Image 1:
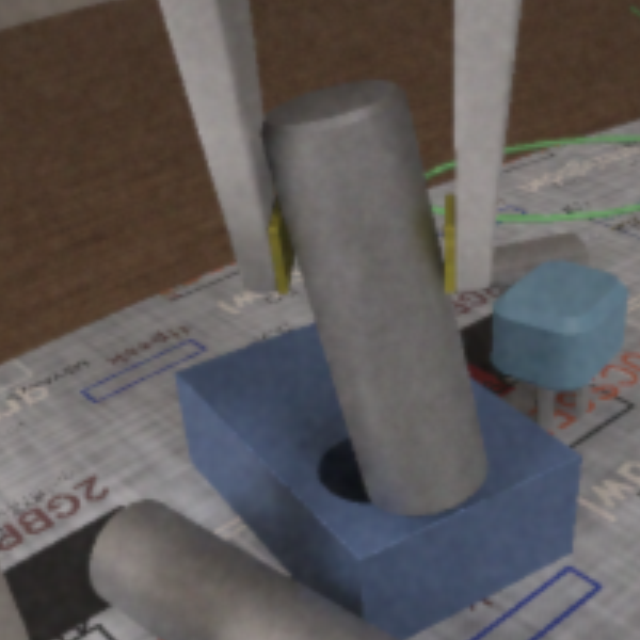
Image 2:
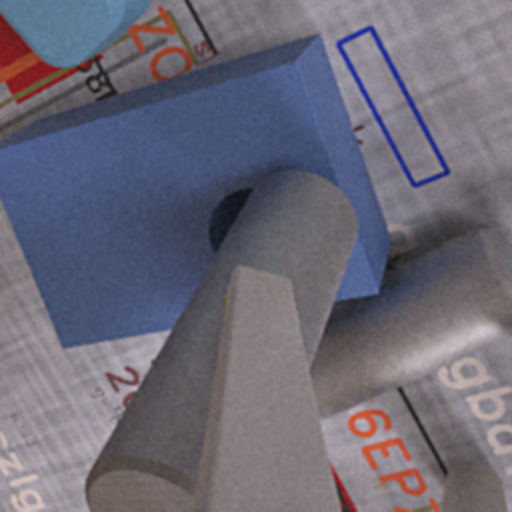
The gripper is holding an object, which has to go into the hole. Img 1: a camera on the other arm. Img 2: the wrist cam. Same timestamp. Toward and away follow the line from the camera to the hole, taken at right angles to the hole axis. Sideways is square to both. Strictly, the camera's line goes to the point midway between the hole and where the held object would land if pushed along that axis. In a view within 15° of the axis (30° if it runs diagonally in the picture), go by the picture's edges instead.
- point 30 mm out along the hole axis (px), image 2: [223, 302]
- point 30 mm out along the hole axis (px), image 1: [371, 346]
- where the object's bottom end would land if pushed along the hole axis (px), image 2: [305, 211]
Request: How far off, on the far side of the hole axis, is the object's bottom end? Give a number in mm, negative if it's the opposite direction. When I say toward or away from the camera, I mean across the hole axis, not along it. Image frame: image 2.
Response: -12.3
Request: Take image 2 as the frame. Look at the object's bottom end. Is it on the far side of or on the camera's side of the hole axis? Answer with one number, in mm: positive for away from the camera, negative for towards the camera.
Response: -12.3
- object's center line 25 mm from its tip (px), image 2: [271, 284]
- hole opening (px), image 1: [377, 466]
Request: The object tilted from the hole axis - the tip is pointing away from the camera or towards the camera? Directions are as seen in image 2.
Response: towards
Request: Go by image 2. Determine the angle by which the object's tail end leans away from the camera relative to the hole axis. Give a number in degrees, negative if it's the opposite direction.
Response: 11
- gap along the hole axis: 2.4 mm
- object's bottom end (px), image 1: [428, 480]
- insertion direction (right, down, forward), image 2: [0.31, -0.25, 0.92]
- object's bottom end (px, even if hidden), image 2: [303, 215]
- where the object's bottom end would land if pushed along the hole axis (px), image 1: [428, 489]
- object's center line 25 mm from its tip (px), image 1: [402, 379]
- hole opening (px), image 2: [260, 238]
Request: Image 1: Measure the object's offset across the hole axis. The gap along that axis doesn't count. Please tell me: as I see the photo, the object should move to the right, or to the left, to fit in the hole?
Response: To the left
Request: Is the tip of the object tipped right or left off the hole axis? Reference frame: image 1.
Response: right
